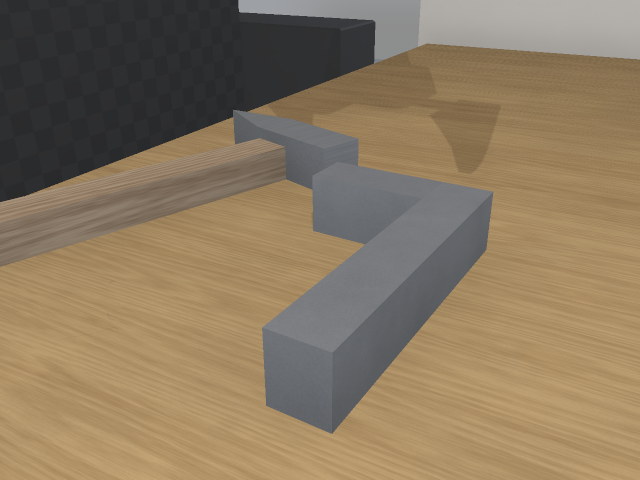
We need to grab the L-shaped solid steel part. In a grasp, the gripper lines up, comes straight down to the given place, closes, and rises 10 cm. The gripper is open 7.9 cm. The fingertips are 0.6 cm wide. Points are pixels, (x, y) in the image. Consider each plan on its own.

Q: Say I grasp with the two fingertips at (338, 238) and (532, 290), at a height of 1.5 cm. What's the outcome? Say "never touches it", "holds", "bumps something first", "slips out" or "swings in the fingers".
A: holds

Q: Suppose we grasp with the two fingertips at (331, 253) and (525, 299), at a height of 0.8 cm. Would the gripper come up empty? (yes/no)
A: no

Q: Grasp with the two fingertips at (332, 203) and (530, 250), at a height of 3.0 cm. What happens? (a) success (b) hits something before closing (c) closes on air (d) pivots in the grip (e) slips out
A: c

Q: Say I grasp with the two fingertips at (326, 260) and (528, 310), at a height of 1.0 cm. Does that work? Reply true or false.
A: true

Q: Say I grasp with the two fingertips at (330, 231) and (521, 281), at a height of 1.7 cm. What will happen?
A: It's held firmly, and lifts cleanly.

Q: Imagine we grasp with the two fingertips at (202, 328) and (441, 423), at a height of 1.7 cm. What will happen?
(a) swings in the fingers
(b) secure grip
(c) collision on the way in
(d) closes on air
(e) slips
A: a

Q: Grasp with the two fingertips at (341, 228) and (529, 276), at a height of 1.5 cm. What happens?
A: It's held firmly, and lifts cleanly.

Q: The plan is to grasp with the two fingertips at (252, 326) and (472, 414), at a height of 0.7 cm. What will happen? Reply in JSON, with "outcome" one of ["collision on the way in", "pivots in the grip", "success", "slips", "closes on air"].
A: {"outcome": "pivots in the grip"}

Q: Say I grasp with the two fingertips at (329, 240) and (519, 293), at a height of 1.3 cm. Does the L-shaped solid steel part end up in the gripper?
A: Yes.
